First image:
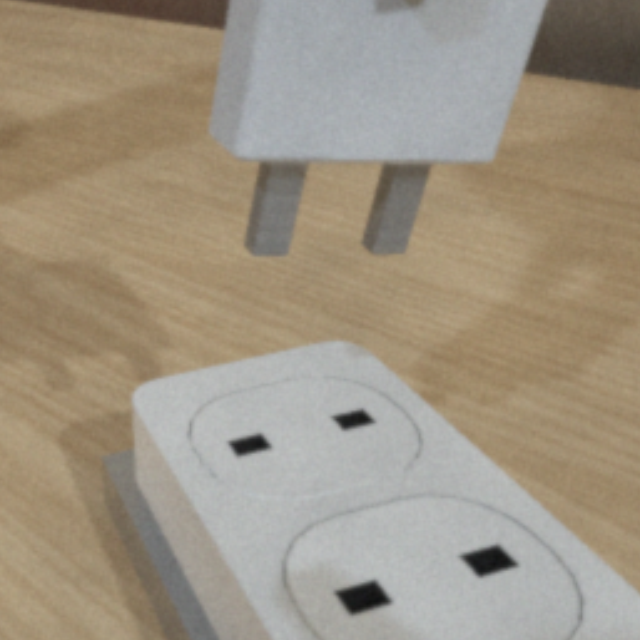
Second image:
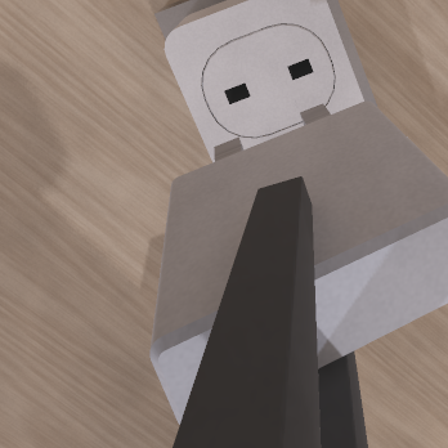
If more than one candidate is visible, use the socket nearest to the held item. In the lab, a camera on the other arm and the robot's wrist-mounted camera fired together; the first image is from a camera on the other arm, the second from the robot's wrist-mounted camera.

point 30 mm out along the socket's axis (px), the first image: (313,294)

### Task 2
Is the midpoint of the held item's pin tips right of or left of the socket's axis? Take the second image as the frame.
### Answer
right

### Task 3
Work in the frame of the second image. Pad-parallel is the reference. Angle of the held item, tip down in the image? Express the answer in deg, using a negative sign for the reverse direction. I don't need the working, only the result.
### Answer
-1
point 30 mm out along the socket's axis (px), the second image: (266,120)
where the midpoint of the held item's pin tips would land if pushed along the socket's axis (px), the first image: (309,430)
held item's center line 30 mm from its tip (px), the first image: (369,72)
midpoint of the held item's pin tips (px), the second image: (272,131)
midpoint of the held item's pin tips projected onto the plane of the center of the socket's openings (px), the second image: (273,79)

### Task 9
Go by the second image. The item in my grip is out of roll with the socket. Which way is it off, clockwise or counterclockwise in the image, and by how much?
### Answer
Clockwise, by 3°.
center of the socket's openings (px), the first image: (302,432)
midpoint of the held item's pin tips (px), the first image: (324,251)

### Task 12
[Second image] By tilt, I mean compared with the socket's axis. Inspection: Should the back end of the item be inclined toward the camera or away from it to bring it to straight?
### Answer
The back end should be inclined 2° away from the camera.

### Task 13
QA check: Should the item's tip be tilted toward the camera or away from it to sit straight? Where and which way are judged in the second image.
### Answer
The tip should be tilted 2° toward the camera.
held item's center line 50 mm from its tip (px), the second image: (321,270)

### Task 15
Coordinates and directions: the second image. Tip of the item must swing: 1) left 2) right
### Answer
2
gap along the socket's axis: 38 mm
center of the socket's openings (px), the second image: (268,81)

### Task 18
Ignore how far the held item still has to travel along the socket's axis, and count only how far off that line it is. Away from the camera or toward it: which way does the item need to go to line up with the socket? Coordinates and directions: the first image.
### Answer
toward
